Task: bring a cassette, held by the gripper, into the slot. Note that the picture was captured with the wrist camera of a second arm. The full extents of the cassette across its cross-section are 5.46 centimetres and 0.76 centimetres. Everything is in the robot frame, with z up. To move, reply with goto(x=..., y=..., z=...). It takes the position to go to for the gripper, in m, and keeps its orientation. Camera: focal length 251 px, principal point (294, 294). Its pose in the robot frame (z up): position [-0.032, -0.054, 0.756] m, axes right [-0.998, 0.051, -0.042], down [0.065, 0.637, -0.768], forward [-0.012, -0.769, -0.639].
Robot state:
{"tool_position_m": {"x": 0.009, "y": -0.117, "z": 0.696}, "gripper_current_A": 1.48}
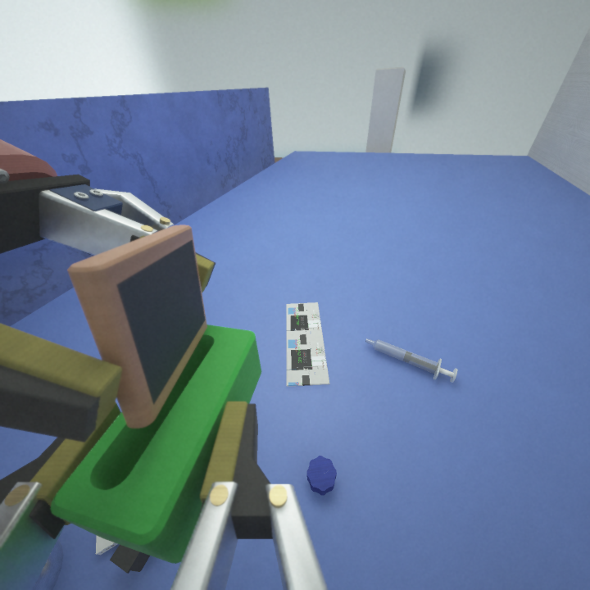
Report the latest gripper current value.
1.48 A
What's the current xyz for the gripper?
{"x": 0.009, "y": -0.117, "z": 0.696}
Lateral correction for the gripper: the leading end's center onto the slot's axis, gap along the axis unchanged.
goto(x=0.012, y=-0.109, z=0.697)
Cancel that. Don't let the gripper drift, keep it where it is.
goto(x=0.009, y=-0.117, z=0.696)
